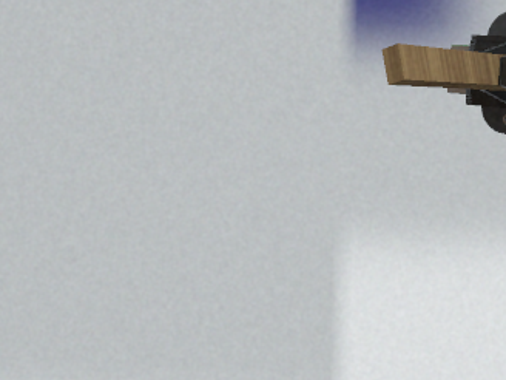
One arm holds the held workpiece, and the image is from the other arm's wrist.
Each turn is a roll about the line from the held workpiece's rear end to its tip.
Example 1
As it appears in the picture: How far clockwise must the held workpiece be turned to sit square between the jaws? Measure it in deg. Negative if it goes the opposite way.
17.8
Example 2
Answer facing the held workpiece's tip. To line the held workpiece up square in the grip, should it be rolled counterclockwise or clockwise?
clockwise
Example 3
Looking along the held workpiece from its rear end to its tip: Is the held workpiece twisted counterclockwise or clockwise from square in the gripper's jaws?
clockwise
